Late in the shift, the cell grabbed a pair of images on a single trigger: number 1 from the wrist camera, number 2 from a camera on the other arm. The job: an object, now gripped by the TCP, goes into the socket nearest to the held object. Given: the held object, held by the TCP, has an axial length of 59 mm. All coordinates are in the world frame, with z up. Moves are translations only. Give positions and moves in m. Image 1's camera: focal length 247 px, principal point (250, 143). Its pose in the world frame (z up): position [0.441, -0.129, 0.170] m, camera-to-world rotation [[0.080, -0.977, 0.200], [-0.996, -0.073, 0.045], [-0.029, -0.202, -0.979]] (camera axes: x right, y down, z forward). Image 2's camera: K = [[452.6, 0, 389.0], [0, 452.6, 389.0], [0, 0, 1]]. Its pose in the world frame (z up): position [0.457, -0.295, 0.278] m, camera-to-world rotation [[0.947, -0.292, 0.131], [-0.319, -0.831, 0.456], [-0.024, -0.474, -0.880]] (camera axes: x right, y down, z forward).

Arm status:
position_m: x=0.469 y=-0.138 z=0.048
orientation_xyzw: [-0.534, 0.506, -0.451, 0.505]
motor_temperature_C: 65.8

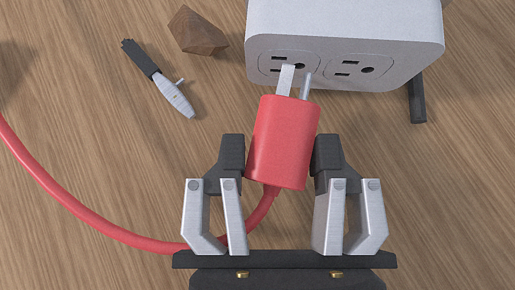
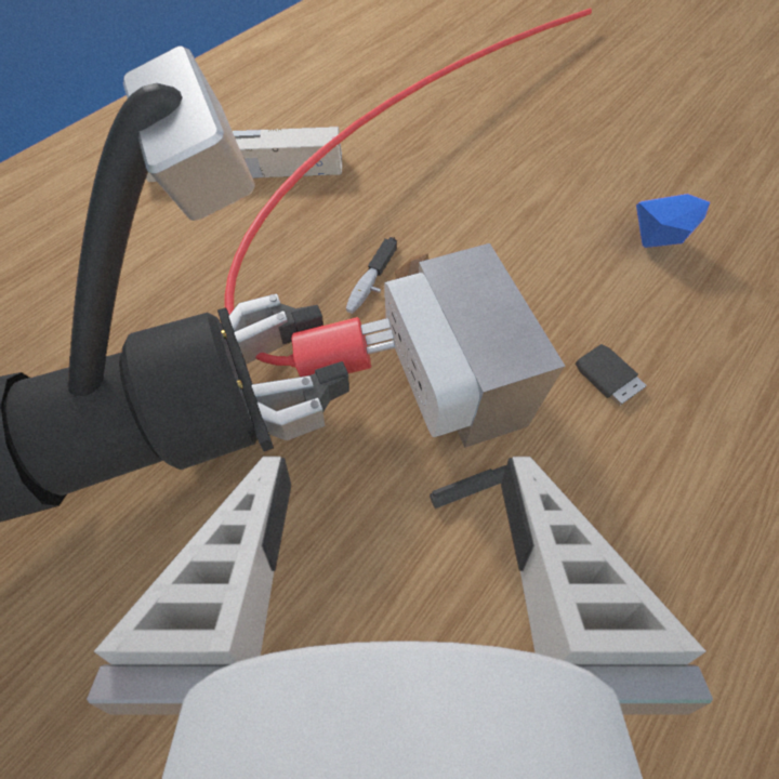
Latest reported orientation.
[-0.534, 0.506, -0.451, 0.505]
